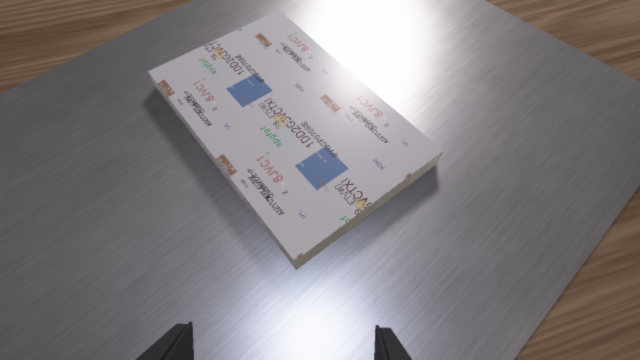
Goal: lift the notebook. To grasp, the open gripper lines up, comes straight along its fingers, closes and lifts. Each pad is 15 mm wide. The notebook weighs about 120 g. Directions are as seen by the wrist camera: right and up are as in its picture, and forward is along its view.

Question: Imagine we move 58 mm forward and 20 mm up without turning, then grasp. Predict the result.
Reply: It slips out of the fingers as they lift.

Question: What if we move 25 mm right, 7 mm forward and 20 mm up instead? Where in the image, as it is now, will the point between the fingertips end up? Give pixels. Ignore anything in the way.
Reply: (371, 270)
